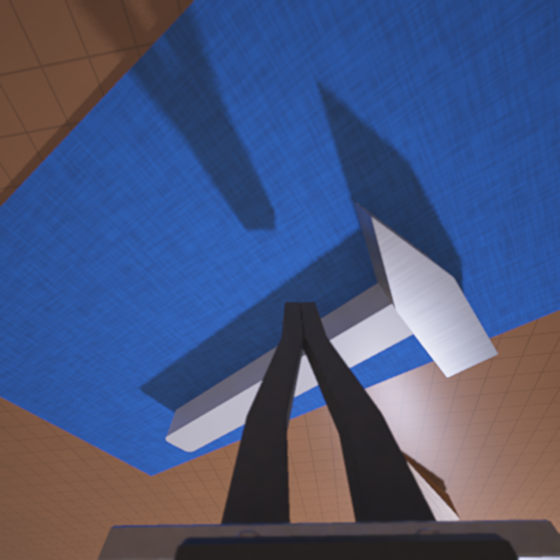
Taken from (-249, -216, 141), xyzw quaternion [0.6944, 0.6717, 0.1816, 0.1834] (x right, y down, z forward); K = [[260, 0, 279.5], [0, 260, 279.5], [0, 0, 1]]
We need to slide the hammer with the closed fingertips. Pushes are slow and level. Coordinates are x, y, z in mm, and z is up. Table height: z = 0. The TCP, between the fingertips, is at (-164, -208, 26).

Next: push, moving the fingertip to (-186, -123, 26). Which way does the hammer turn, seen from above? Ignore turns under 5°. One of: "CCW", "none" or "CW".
CW

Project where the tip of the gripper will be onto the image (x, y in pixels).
(470, 268)

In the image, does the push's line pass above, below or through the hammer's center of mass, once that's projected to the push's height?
Above it

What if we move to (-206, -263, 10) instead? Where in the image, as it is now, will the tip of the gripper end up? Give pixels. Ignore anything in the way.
(190, 229)

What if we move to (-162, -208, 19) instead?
(298, 304)

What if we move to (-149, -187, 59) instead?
(348, 377)
